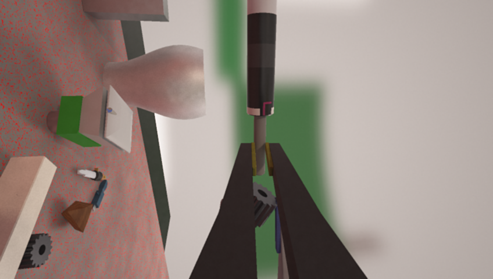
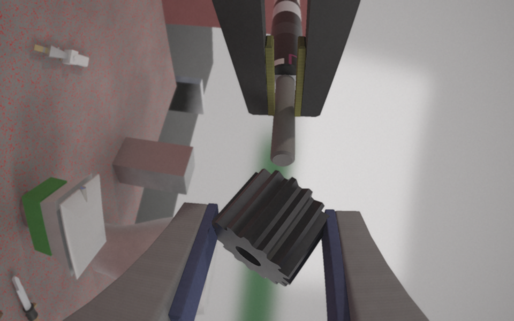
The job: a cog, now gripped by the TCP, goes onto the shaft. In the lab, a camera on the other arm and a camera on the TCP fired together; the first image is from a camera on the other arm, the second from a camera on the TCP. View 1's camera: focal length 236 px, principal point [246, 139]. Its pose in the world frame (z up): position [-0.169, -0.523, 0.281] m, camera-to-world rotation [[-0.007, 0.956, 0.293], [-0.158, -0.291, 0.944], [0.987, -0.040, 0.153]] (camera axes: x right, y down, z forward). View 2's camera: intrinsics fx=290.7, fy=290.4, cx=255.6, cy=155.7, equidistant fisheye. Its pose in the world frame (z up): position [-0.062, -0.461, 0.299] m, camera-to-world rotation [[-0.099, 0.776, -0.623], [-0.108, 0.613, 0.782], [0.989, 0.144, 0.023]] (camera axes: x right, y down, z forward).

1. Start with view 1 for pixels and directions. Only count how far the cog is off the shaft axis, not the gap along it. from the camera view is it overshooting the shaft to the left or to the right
to the right
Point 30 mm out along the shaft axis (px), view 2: [276, 271]
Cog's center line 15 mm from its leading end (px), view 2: [252, 251]

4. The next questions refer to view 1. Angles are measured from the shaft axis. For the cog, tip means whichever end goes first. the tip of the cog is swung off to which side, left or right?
right
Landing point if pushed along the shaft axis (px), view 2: [290, 160]
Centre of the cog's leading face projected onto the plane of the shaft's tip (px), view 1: [262, 173]
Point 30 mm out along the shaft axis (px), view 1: [258, 217]
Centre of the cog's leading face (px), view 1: [262, 193]
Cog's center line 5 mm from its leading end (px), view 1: [258, 199]
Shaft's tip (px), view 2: [282, 160]
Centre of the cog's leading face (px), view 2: [289, 202]
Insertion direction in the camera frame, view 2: [0.09, -0.78, 0.62]
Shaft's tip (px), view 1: [259, 173]

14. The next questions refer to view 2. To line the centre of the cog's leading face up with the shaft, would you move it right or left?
Left

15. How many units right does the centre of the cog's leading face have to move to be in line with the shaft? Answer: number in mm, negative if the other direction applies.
-2
